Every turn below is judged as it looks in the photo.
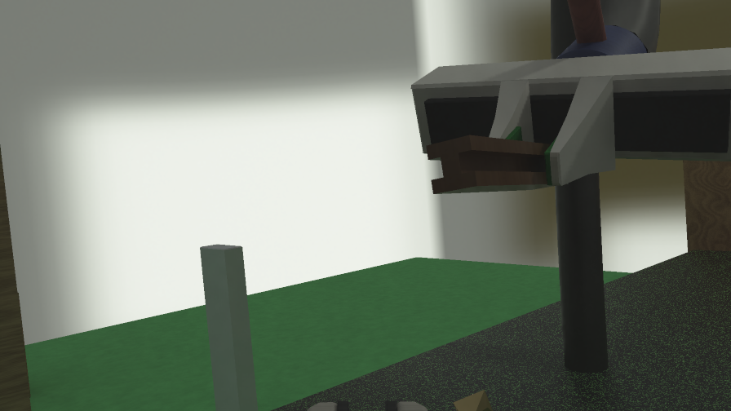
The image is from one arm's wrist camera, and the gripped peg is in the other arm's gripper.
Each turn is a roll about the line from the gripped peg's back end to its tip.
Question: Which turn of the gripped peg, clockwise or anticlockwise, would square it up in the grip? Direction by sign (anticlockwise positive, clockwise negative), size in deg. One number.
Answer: -12.7
